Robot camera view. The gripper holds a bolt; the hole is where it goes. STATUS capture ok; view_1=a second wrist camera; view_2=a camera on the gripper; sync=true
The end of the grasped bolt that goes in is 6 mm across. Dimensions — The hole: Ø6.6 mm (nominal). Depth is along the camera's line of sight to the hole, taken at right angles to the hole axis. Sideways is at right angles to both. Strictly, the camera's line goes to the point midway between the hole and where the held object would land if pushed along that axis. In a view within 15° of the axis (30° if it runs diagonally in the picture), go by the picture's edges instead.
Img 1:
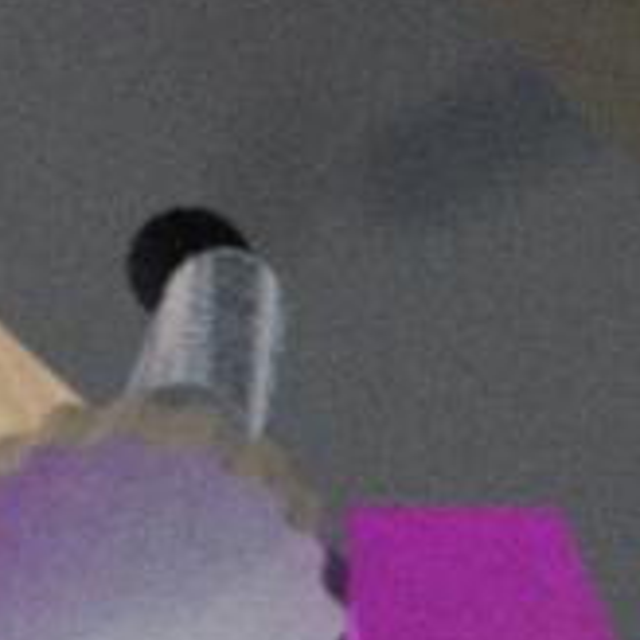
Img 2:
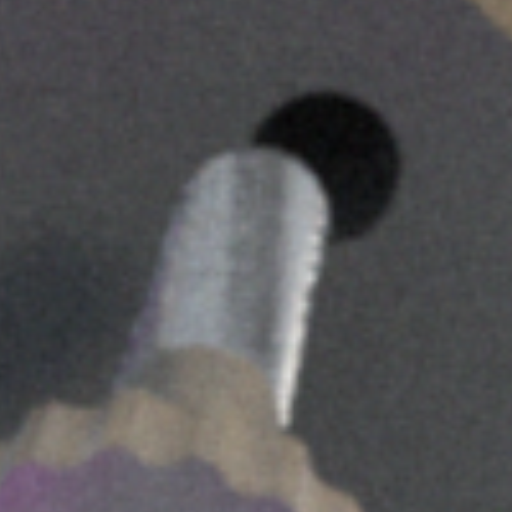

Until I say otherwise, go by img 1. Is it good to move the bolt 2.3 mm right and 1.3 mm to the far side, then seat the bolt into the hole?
Not yet. That move goes the wrong way. Swing the bolt's rear end 5° to the far side, pivoting on its tip. Move the bolt 2.3 mm left and 1.3 mm to the far side. Then push it straight in.
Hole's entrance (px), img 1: (190, 268)
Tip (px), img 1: (226, 307)
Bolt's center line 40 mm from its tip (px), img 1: (135, 605)
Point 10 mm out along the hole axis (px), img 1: (162, 334)
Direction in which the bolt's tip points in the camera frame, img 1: [0.08, -0.34, 0.94]
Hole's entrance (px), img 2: (323, 168)
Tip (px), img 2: (253, 216)
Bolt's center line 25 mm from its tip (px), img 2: (189, 447)
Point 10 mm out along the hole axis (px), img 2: (318, 220)
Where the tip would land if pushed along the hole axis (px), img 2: (260, 180)
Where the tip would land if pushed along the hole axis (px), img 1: (242, 262)

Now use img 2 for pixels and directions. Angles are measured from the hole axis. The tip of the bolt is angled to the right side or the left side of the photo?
It is angled to the right side.

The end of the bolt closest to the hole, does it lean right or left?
It leans right.

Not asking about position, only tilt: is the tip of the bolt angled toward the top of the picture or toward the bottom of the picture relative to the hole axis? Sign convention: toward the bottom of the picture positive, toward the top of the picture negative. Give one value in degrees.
-5

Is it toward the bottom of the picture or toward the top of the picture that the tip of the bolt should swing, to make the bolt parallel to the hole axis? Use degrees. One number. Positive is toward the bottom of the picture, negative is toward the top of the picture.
5
